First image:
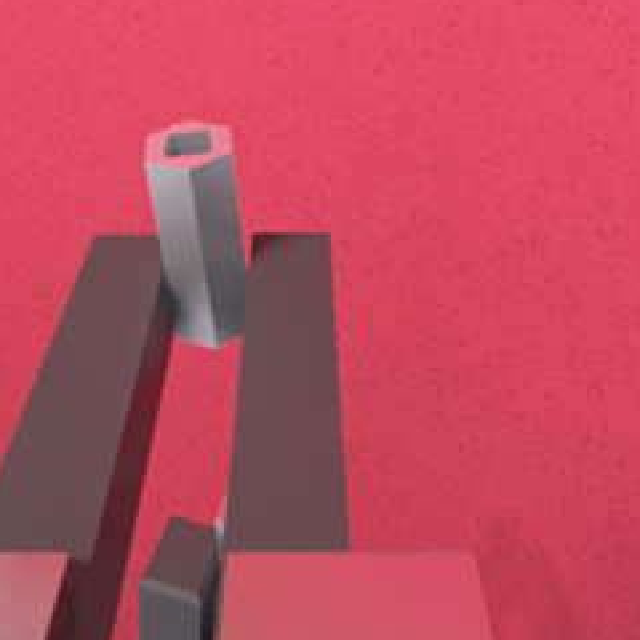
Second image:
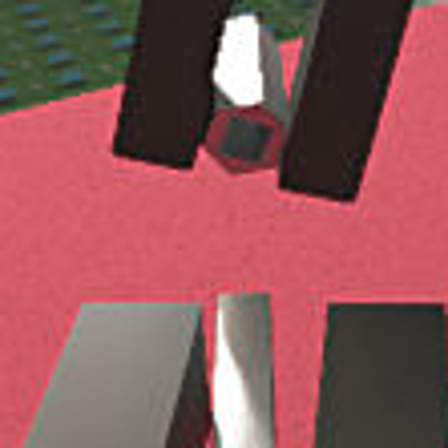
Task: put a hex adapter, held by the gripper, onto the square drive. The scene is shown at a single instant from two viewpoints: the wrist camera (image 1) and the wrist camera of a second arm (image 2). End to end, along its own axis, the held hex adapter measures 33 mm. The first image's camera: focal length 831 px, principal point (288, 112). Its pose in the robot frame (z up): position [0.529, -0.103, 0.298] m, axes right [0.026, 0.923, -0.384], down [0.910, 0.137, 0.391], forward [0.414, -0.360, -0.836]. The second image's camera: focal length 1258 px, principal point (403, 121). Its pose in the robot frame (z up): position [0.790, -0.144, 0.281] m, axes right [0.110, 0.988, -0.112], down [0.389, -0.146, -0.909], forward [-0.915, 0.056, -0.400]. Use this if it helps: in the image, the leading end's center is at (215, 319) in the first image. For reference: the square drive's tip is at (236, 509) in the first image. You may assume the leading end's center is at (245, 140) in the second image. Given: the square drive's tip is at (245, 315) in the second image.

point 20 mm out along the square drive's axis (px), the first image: (228, 431)
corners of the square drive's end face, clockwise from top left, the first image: (226, 492), (257, 499), (246, 528), (214, 520)
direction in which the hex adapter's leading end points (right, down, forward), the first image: [0.07, 0.88, 0.47]
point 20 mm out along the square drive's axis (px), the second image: (245, 232)
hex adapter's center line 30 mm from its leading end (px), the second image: (241, 58)
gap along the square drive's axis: 45.9 mm
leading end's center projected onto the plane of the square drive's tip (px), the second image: (245, 305)
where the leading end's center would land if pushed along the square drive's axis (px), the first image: (233, 516)
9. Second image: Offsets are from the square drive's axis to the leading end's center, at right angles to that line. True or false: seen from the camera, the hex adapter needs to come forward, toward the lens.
False
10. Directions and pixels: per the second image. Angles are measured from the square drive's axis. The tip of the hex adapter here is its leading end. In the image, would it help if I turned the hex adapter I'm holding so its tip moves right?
No
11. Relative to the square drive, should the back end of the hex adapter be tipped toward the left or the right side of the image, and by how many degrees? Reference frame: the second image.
Toward the right side, 1.5 degrees
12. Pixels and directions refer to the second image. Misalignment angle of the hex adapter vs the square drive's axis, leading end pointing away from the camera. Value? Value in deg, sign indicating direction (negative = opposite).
+2.8
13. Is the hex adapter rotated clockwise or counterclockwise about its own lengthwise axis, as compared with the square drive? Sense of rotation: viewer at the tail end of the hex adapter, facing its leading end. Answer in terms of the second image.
counterclockwise
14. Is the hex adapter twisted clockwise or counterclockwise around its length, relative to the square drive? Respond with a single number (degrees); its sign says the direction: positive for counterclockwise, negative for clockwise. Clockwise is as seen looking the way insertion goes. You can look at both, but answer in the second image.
+22.7
